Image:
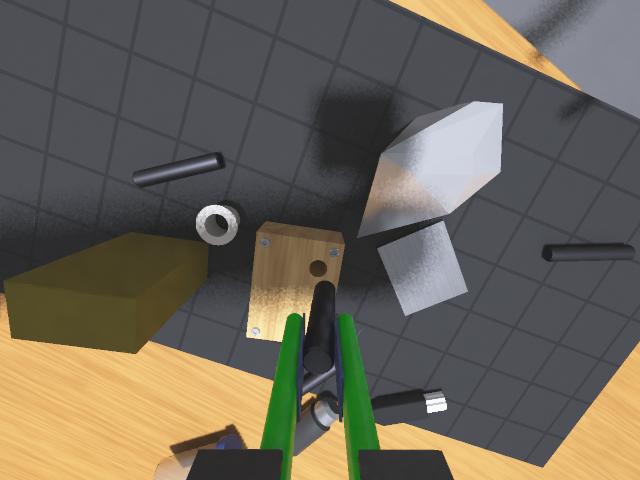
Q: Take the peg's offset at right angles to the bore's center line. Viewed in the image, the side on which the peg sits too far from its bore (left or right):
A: Right
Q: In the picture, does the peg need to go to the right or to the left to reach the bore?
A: It needs to go to the left.
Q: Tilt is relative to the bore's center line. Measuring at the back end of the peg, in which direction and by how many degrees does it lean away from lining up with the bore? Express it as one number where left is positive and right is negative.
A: +4°
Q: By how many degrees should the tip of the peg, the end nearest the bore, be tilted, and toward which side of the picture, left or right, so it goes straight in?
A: 4° to the left
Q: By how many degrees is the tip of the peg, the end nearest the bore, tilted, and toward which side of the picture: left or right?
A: 4° to the right
